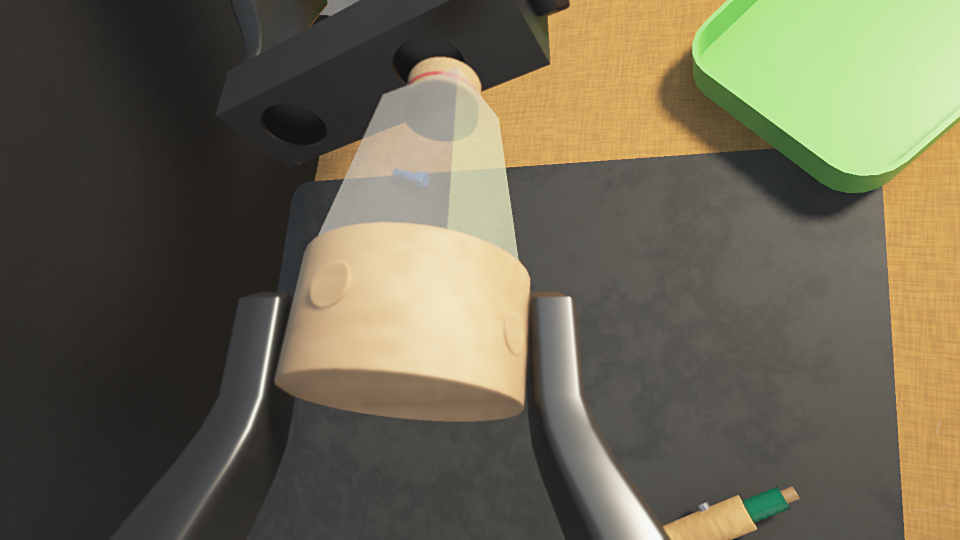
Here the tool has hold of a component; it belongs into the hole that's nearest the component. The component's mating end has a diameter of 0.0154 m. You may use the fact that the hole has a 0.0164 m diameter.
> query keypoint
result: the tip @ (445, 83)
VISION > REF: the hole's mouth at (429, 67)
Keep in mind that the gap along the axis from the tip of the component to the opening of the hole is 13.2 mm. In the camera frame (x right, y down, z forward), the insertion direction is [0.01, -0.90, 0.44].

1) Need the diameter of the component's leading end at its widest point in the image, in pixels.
70
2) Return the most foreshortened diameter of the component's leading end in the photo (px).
49
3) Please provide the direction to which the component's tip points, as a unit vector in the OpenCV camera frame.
[0.08, -0.91, 0.41]
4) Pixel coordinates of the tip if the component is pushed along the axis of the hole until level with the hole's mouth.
(447, 39)
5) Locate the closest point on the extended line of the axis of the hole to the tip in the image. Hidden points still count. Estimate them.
(426, 111)
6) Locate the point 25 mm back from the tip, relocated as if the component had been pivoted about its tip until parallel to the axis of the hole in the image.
(439, 181)
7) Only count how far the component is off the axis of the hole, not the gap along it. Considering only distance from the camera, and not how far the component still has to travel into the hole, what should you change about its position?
Move it farther from the camera
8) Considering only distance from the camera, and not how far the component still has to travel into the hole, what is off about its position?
It is too close to the camera
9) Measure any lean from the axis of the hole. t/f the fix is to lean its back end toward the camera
true
